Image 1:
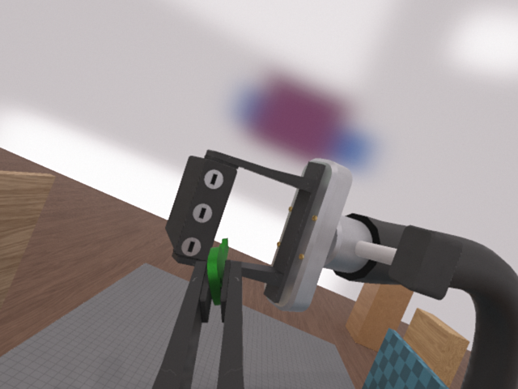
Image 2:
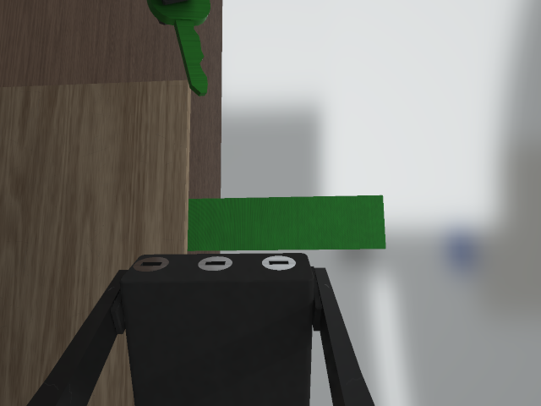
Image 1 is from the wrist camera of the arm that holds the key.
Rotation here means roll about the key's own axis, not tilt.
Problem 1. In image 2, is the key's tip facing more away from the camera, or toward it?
Toward
